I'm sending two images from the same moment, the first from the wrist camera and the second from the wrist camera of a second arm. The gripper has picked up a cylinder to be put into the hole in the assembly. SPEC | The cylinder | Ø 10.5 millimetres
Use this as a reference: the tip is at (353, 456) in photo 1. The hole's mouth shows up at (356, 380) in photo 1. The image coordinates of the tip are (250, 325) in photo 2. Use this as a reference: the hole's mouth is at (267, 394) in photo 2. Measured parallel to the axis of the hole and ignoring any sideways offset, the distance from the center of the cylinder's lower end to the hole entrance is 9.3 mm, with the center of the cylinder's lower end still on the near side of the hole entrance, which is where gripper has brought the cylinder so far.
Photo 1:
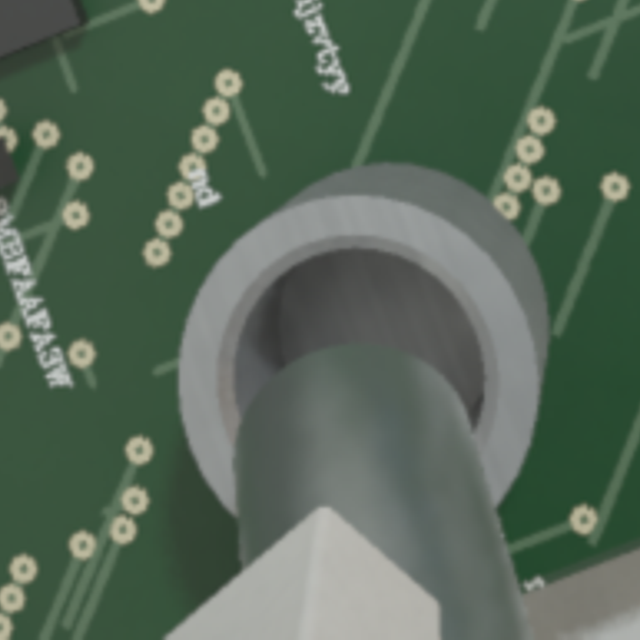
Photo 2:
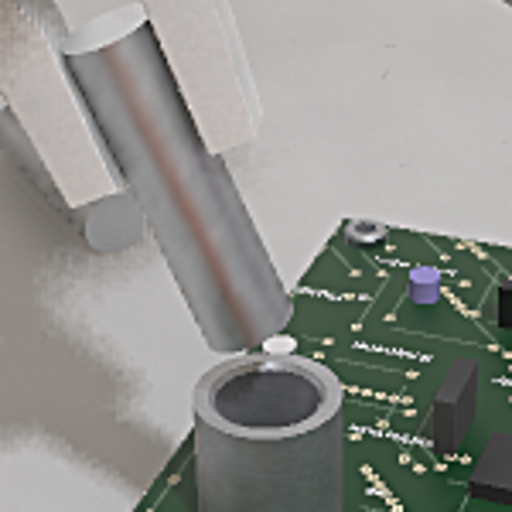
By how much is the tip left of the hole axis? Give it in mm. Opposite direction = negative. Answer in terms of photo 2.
1.7
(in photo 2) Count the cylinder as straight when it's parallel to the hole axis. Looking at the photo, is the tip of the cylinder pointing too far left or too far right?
It's pointing too far right.
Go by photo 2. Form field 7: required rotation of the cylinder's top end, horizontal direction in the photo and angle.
Right, 21°
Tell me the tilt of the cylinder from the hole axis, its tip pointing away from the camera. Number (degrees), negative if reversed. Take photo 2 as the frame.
-4
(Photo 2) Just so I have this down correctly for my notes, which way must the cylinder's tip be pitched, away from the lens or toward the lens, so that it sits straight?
Away
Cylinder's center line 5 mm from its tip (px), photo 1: (365, 520)
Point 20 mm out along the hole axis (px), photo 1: (297, 478)
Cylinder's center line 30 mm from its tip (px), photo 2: (139, 98)
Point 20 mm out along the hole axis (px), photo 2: (262, 243)
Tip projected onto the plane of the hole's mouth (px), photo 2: (252, 392)
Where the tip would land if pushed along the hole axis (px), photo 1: (376, 413)
